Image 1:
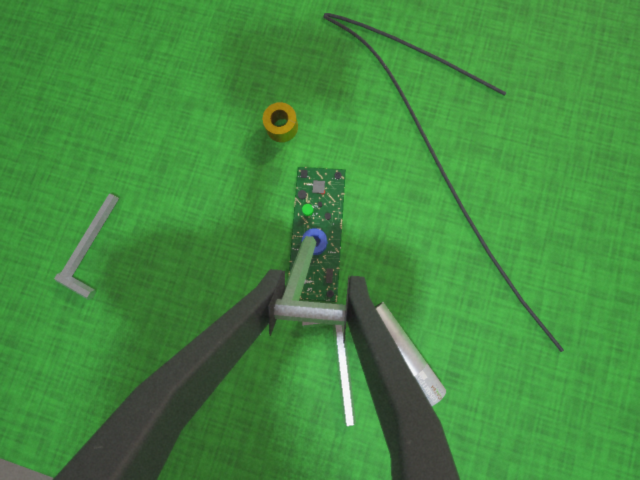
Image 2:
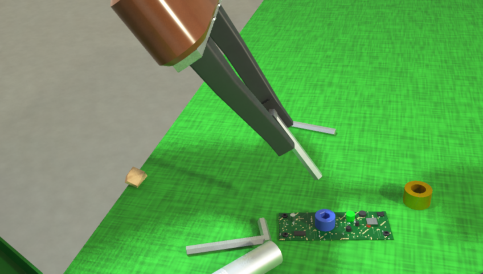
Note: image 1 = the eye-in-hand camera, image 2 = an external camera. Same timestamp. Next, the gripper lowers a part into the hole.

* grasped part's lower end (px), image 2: (318, 177)
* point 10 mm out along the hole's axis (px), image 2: (325, 206)

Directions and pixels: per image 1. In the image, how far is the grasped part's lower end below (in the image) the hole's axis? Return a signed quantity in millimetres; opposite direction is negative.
+6.5

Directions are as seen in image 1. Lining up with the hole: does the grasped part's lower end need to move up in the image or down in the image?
up
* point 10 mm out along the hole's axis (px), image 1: (313, 238)
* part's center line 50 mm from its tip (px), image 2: (286, 134)
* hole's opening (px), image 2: (325, 215)
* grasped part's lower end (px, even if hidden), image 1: (309, 241)
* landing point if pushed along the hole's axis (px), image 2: (317, 215)
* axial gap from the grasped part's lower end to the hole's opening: 42.3 mm
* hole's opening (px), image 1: (314, 240)
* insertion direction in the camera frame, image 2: [0.07, 0.84, 0.53]

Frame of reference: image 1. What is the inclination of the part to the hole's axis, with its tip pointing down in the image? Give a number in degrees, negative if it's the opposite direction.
-31.8

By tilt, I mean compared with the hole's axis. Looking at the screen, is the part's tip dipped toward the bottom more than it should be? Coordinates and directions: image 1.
No
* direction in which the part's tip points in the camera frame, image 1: [0.11, -0.40, 0.91]
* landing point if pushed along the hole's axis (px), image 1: (313, 250)
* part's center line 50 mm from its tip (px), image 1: (294, 284)

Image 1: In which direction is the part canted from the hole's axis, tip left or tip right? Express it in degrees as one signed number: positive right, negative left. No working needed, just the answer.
+4.6

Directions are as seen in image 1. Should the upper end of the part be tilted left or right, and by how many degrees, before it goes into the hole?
Right, 4.6 degrees
